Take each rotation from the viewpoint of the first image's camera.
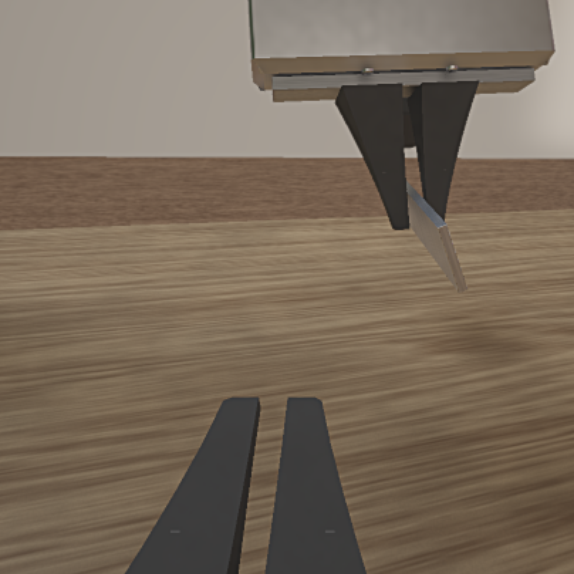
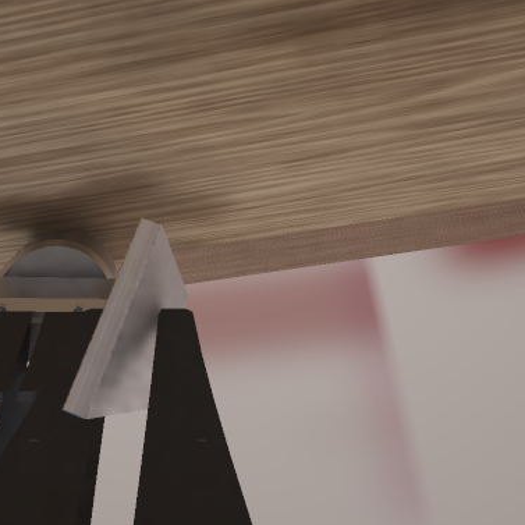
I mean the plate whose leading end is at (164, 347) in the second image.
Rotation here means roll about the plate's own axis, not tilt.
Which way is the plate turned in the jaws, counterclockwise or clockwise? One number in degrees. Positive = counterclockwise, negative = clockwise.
18
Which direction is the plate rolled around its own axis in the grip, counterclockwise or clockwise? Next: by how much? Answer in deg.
counterclockwise, 18°
